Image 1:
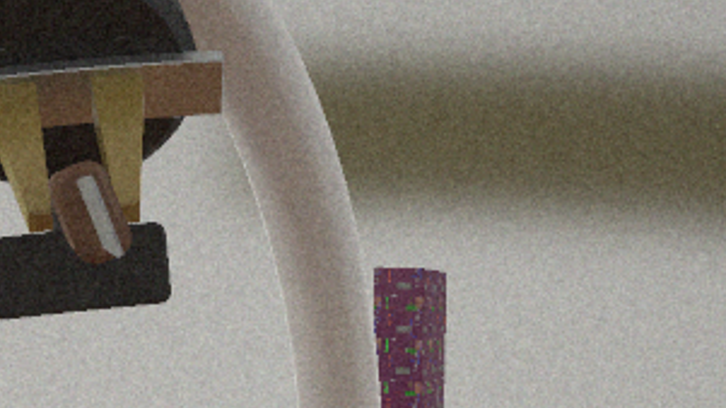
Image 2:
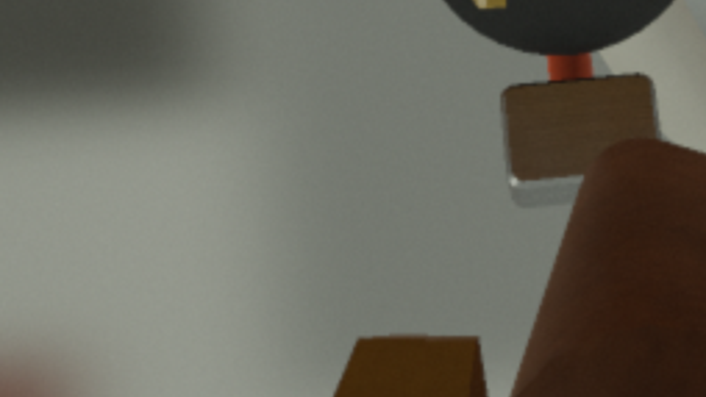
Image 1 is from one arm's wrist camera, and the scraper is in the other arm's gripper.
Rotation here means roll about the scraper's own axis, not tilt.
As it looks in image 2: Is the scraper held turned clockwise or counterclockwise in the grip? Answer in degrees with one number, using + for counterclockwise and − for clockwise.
-16
